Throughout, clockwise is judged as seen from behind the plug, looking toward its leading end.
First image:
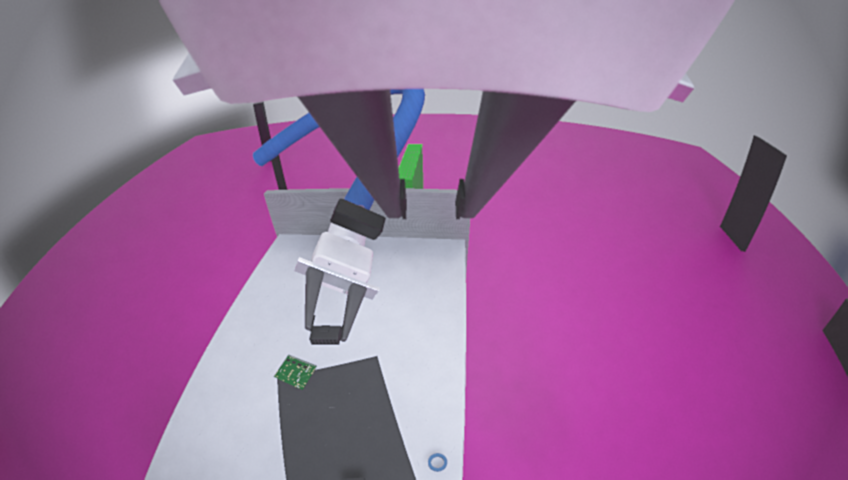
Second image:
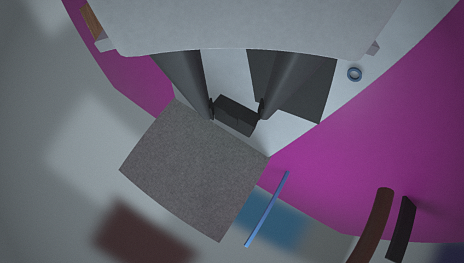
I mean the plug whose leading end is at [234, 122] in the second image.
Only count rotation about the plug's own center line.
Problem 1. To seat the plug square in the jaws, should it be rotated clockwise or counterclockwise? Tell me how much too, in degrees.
Counterclockwise, 31°

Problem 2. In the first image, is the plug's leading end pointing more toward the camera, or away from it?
Toward

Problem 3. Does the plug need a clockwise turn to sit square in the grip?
No
